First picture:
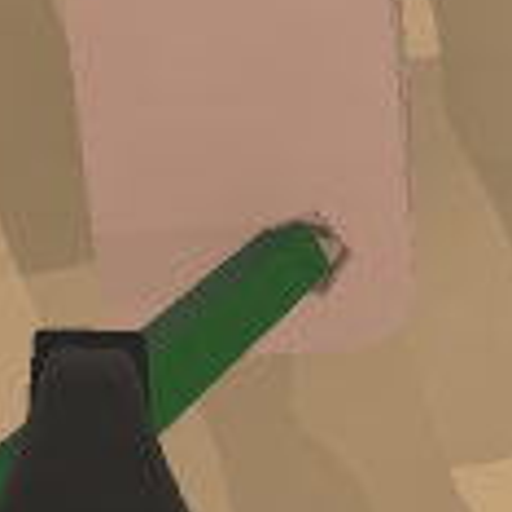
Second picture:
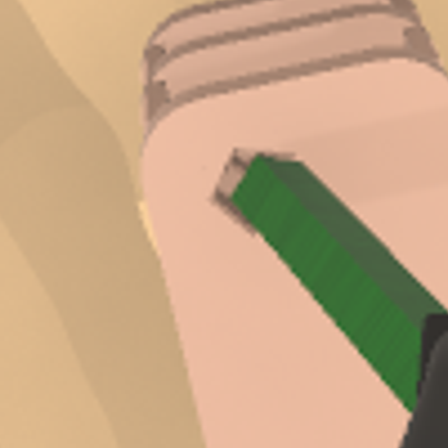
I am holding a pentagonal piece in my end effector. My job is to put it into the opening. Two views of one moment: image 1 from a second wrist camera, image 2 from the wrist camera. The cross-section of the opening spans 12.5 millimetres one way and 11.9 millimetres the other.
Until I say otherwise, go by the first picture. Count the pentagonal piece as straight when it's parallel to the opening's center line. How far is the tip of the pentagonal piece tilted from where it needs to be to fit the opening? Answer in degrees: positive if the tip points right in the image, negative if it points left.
+15°
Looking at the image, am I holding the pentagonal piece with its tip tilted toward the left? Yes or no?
No
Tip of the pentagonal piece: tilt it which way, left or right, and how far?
15° to the left
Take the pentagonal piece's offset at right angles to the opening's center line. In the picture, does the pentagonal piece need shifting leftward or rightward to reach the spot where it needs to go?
It needs shifting rightward.
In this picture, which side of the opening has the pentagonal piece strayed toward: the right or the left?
It has strayed toward the left.
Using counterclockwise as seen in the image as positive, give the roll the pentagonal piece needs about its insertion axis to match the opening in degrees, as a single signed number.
10
